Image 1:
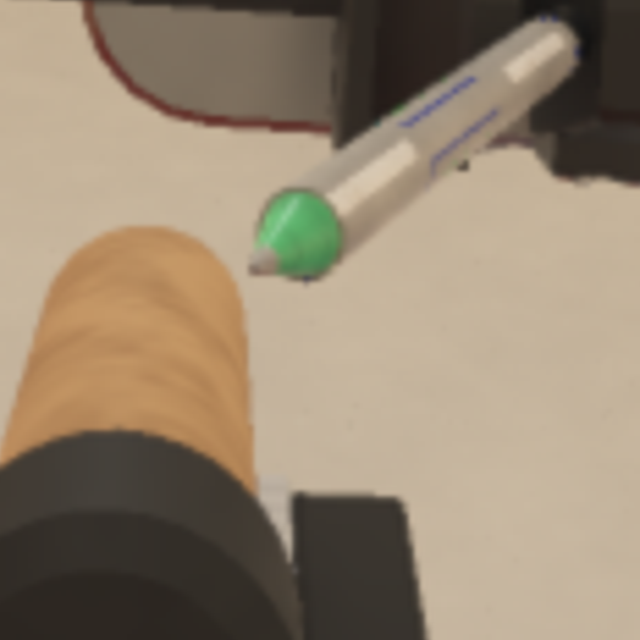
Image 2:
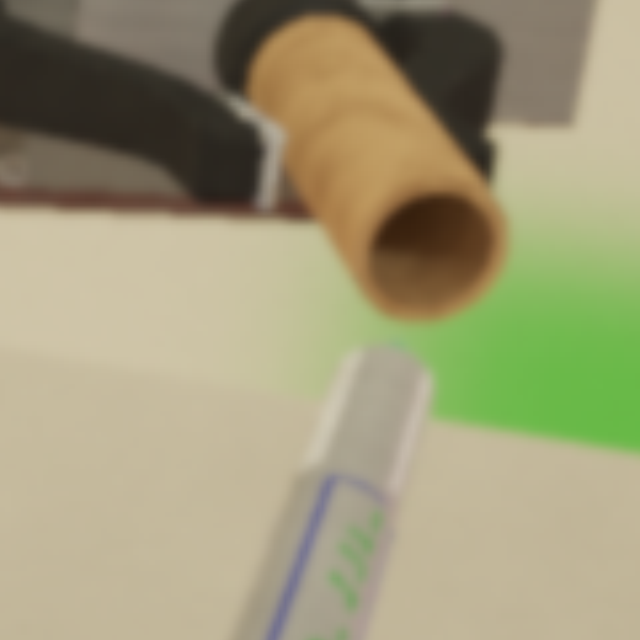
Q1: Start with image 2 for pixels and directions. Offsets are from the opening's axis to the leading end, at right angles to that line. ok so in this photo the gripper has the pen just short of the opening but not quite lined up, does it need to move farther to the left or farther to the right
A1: farther to the right
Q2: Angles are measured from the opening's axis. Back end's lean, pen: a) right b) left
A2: b
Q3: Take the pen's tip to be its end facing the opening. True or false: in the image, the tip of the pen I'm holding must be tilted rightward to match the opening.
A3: False
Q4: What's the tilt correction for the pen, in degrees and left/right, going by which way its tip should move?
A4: 22° left
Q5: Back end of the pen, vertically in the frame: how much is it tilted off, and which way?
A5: 4°, up
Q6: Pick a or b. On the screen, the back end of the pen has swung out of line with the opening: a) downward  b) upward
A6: b
